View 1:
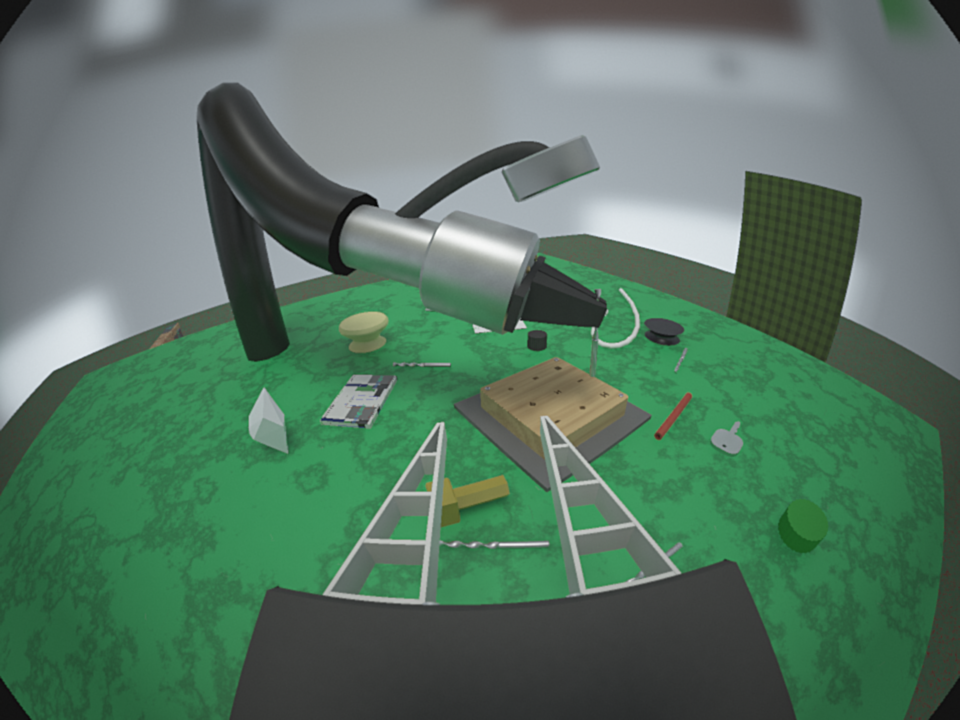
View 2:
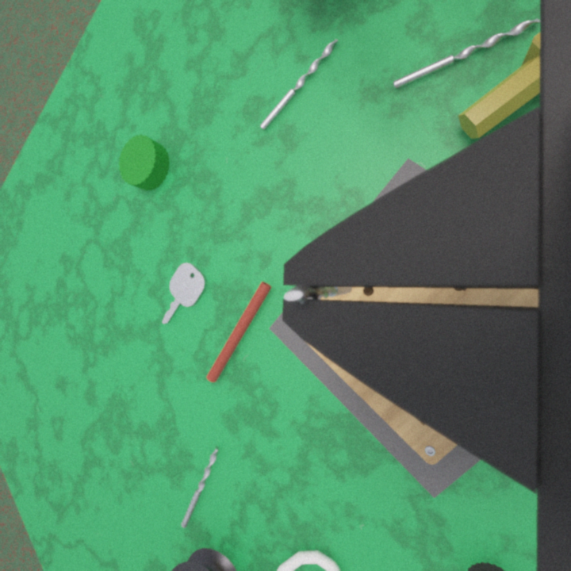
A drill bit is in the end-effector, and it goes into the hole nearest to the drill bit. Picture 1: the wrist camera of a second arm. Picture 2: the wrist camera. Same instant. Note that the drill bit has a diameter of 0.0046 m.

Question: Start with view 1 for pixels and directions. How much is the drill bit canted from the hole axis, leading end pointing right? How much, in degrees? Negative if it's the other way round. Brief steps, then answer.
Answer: Leading end at (592, 376)
50 mm back along its center line: (596, 311)
If it were straight, that would be at (599, 312)
The difference has a component of 2.3 px left
At about 1.45 px/mm, that's 2.3 / 1.45 = 1.6 mm
Its tail end leans asin(1.6 / 50) = 2° that way, so its leading end points right
So: +2

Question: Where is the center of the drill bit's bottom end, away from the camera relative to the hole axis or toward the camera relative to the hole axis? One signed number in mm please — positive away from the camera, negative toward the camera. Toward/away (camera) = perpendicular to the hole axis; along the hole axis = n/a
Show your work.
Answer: Leading end at (592, 376), hole at (582, 407)
Gap along the axis ≈ 29.8 mm
Pushed straight in, it lands at (588, 408)
Its miss has a component of 0.4 px toward the camera
Scale that way ≈ 0.74 px/mm
Offset = 0.4 / 0.74 = 0.5 mm
So: -0.5

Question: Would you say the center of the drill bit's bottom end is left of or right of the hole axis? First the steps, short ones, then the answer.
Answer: Leading end at (592, 376), hole at (582, 407)
Gap along the axis ≈ 29.8 mm
Pushed straight in, it lands at (588, 408)
Its miss has a component of 5.6 px right
Scale that way ≈ 1.25 px/mm
Offset = 5.6 / 1.25 = 4.5 mm
So: Right

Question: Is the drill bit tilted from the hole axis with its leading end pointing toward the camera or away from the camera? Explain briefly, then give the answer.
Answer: Leading end at (592, 376)
50 mm back along its center line: (596, 311)
If it were straight, that would be at (599, 312)
The difference has a component of 1.2 px away from the camera
At about 0.51 px/mm, that's 1.2 / 0.51 = 2.4 mm
Its tail end leans asin(2.4 / 50) = 3° that way, so its leading end points toward the camera
So: Toward
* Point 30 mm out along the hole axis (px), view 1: (586, 374)
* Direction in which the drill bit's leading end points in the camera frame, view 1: [0.07, 0.90, 0.43]
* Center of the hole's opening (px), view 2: (368, 290)
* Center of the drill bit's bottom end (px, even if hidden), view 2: (346, 288)
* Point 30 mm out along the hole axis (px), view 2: (357, 290)
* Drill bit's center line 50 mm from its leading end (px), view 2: (313, 292)
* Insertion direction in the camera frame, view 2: [0.40, 0.03, 0.92]
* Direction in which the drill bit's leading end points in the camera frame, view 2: [0.37, -0.02, 0.93]
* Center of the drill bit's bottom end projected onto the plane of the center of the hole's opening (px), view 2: (359, 289)
